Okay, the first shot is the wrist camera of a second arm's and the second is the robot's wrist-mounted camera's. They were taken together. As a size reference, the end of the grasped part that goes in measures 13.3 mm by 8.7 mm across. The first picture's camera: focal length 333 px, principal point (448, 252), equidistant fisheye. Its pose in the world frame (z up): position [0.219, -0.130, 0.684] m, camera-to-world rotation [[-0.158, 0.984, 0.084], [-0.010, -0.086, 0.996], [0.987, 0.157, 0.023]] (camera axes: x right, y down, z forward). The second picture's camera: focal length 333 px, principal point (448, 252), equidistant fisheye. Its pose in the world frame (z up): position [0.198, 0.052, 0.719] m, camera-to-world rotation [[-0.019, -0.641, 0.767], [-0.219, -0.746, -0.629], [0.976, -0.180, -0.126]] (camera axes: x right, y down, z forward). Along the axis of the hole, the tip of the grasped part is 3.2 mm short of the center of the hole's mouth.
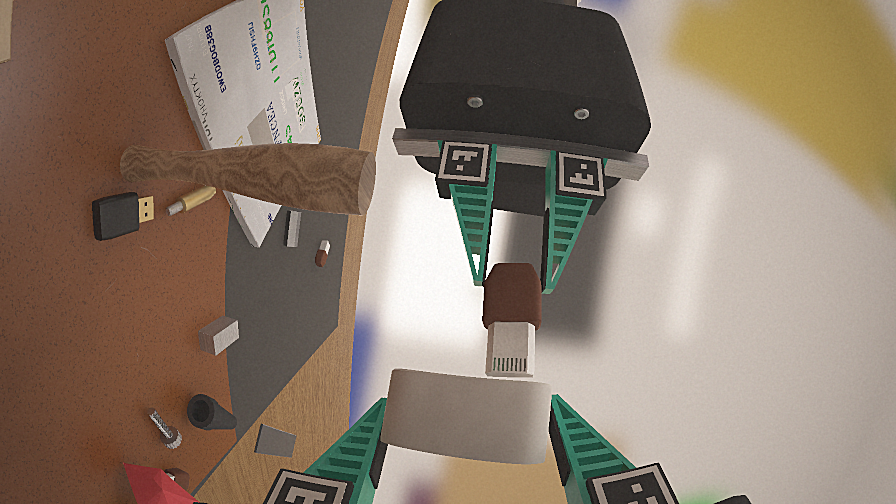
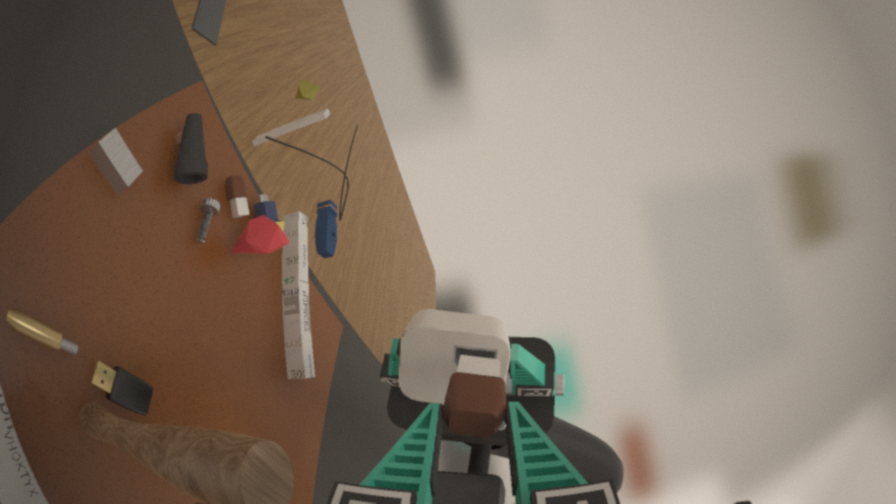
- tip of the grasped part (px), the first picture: (509, 375)
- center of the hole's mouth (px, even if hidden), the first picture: (502, 386)
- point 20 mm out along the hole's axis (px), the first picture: (508, 317)
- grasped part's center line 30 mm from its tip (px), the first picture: (513, 275)
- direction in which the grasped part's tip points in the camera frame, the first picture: [-0.10, 0.87, -0.48]
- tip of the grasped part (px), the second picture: (478, 368)
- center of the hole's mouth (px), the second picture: (474, 360)
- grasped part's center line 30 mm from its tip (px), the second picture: (473, 418)
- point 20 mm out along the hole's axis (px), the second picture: (472, 391)
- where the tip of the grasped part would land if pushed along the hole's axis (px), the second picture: (478, 363)
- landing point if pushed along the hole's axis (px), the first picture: (508, 386)

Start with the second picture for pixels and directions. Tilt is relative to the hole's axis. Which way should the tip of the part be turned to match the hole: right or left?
Left

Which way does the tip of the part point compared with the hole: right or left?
Right

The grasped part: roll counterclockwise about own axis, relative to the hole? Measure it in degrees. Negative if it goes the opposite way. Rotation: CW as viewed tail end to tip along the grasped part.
0

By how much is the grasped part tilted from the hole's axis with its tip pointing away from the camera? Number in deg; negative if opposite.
2

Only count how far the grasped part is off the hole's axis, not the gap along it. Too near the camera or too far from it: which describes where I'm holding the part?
Too far from it.

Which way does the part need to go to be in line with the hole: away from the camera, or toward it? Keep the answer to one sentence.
It needs to go toward the camera.
